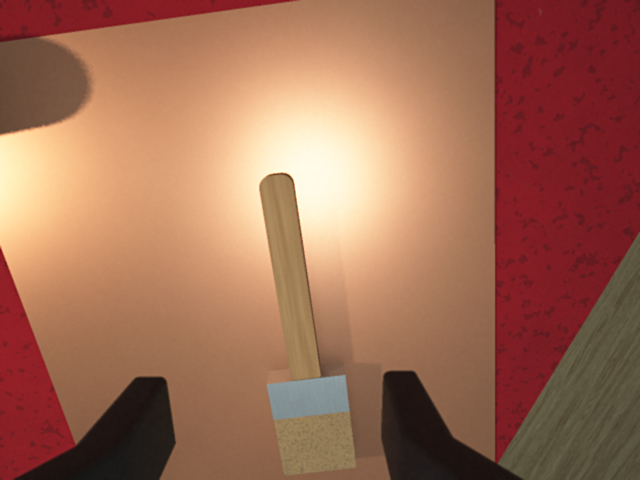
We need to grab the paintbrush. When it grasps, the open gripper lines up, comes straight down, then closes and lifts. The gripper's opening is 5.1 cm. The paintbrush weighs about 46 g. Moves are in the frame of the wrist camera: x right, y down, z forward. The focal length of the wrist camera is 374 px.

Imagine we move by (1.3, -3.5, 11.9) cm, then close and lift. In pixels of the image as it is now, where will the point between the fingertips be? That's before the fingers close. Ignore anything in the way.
(324, 251)

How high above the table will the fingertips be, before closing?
0.5 cm

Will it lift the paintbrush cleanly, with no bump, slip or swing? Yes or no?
No

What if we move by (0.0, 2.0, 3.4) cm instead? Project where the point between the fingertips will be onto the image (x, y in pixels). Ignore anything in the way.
(290, 422)

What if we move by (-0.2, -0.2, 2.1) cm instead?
(277, 372)

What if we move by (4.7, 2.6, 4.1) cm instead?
(422, 429)

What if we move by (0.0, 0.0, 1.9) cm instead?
(284, 381)

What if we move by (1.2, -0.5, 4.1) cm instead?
(323, 342)

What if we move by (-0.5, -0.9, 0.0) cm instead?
(256, 371)

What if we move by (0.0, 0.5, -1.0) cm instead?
(271, 454)
